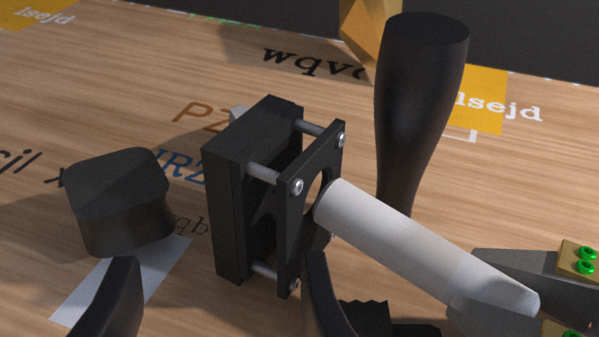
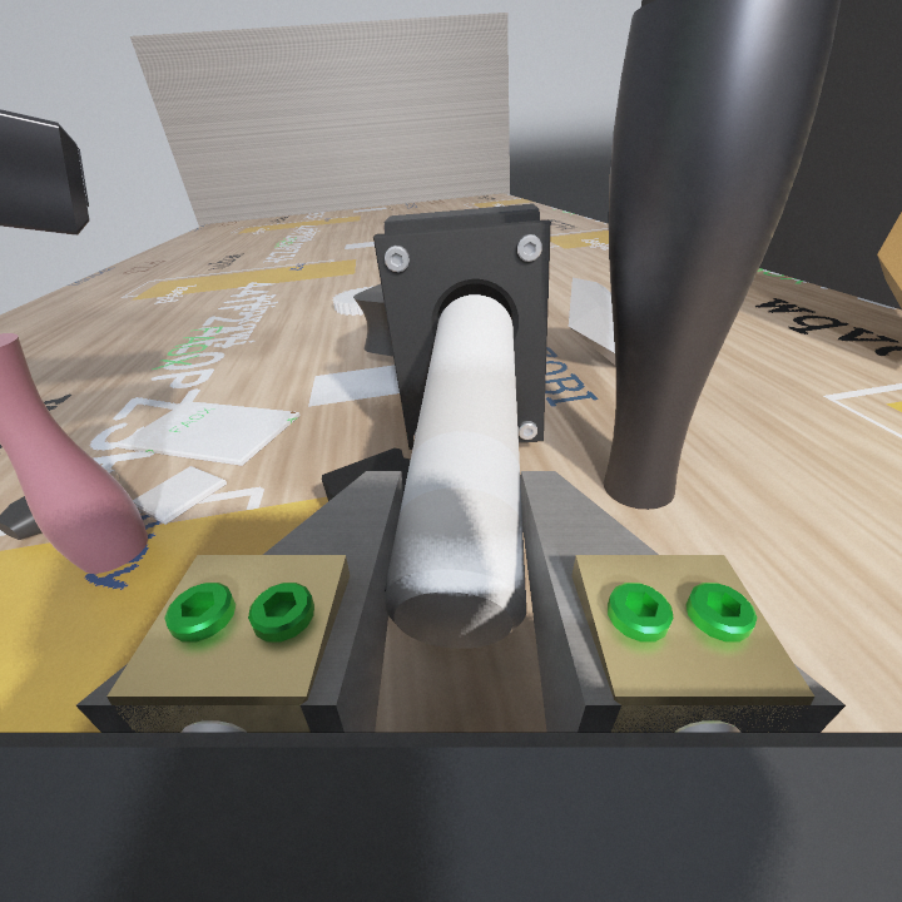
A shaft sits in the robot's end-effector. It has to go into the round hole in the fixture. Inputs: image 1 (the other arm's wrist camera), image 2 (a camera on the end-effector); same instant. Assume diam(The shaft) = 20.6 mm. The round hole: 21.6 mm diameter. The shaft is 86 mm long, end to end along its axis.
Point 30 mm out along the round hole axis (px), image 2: [478, 368]
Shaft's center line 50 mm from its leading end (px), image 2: [466, 449]
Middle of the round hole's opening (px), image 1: [318, 195]
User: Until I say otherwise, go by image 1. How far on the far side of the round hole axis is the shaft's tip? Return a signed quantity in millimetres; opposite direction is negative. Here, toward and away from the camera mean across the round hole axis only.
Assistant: 0
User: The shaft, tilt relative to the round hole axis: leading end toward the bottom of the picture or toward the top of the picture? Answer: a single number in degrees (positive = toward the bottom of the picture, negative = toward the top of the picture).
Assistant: -9
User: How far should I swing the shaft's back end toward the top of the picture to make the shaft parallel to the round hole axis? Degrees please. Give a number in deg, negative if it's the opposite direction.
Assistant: 9
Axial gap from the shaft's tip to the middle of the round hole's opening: 3 mm
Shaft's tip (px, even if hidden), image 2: [475, 327]
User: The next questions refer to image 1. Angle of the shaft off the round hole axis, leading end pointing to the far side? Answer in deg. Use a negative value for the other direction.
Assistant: -3
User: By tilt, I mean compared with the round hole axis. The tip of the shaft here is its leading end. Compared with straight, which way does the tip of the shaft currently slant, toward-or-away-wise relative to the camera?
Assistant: Toward the camera
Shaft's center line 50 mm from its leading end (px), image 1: [435, 265]
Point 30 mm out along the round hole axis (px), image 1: [387, 223]
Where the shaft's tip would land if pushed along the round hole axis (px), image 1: [318, 195]
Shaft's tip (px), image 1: [324, 197]
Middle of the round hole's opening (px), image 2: [475, 324]
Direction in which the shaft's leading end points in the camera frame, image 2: [0.06, -0.68, 0.73]
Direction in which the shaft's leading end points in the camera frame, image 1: [-0.81, -0.48, 0.33]
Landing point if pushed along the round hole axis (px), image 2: [475, 324]
